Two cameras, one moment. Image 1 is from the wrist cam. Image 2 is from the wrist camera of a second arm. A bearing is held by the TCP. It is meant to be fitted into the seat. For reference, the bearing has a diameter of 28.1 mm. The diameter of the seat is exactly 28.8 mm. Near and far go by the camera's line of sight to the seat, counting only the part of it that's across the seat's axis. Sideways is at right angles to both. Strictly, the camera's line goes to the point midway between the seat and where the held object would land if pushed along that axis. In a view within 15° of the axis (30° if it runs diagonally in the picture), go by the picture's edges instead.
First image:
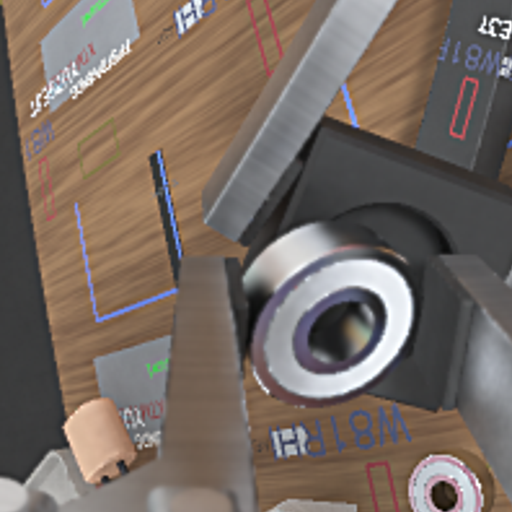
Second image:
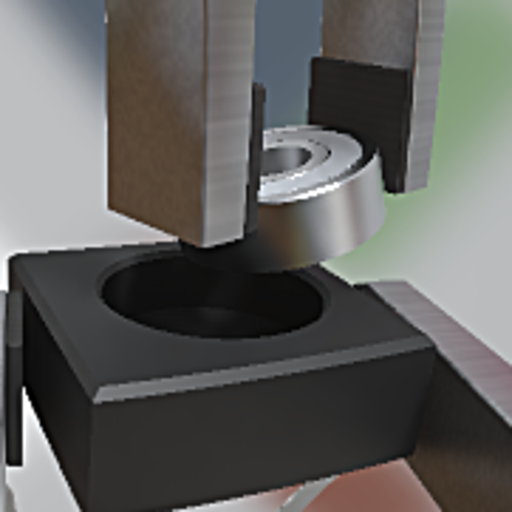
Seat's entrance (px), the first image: [376, 289]
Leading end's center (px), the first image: [318, 302]
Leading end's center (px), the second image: [282, 223]
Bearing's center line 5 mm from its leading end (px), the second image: [276, 188]
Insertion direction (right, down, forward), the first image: [0.01, -0.19, 0.98]
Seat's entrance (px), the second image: [213, 288]
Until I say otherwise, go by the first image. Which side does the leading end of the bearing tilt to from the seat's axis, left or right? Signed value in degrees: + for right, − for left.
-9
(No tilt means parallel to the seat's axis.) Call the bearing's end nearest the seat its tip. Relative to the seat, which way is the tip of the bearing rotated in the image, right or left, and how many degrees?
Left, 9 degrees
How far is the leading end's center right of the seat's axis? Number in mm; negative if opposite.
-9
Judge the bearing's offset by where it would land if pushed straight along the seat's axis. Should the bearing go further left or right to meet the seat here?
right
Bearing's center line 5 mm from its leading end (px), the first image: [331, 319]
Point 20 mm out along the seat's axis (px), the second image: [223, 132]
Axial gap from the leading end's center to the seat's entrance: 7 mm
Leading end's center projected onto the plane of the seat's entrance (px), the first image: [311, 285]
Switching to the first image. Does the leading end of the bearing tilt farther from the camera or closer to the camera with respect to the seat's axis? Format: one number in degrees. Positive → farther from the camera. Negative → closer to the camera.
-11
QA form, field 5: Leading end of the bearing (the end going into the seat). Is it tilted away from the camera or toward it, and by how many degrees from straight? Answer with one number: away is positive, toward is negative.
-11°
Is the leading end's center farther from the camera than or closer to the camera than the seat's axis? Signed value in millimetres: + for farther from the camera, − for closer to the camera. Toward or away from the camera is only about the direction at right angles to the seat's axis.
-6
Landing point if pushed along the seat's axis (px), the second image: [277, 272]
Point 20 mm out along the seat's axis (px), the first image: [409, 345]
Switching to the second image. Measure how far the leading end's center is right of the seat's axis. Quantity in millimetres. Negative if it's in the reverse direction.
8
